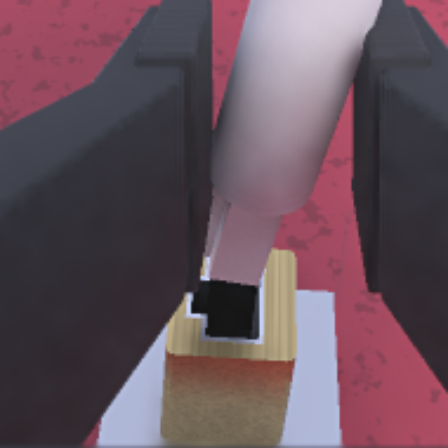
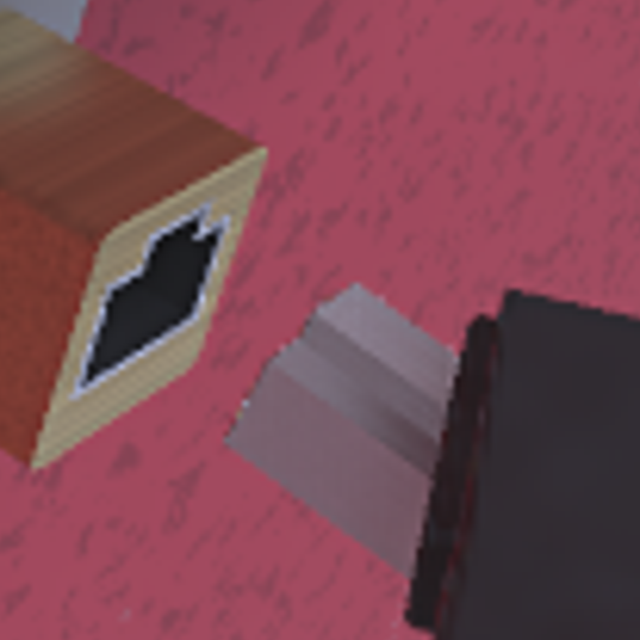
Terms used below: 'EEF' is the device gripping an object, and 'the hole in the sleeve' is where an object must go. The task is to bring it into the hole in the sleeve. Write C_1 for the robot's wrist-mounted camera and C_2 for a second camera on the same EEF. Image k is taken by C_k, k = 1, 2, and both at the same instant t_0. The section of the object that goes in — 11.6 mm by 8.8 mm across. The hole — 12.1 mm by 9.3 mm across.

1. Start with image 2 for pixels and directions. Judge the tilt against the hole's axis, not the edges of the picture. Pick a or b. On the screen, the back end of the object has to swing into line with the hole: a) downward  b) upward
b
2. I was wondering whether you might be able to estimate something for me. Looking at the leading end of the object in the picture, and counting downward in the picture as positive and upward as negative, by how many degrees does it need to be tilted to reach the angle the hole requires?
+6°
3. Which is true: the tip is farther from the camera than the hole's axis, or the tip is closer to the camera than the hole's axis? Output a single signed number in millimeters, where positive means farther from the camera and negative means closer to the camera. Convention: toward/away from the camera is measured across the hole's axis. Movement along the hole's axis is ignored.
0.4
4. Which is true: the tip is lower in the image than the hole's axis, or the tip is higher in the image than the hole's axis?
higher
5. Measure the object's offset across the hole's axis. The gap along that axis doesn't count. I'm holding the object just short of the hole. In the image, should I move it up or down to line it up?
down
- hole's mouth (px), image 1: (233, 299)
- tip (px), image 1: (234, 246)
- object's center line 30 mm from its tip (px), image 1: (288, 79)
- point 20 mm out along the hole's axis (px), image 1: (245, 197)
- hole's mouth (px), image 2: (153, 303)
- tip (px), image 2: (294, 363)
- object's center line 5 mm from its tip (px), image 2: (361, 411)
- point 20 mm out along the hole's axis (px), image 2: (434, 462)
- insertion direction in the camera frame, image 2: [-0.87, -0.45, 0.19]
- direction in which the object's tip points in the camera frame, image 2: [-0.82, -0.56, 0.14]
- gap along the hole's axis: 9.4 mm
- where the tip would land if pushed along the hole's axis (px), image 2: (165, 289)
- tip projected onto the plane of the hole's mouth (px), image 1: (229, 292)
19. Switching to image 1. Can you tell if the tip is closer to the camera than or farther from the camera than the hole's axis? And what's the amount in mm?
farther, 0.9 mm
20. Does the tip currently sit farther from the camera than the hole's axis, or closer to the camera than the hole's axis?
farther
